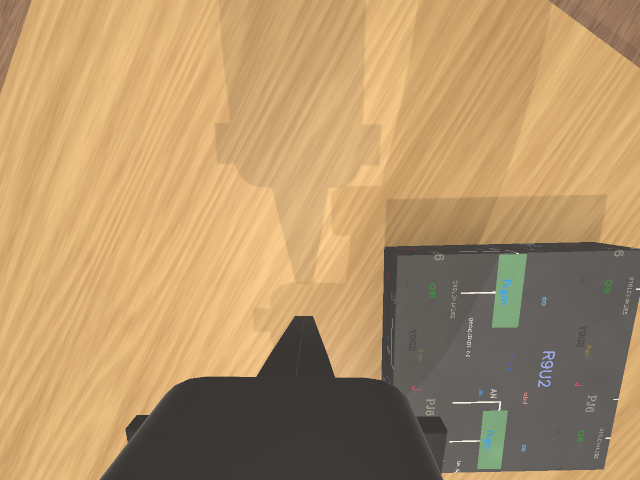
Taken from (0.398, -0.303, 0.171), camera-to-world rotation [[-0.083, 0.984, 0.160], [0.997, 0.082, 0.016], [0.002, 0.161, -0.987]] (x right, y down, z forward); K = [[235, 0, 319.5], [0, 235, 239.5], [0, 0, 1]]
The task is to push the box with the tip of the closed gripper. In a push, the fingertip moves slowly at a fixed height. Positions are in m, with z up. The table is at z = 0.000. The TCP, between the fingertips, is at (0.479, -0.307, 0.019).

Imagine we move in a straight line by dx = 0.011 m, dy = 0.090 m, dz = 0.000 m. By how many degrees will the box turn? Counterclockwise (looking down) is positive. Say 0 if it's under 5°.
0
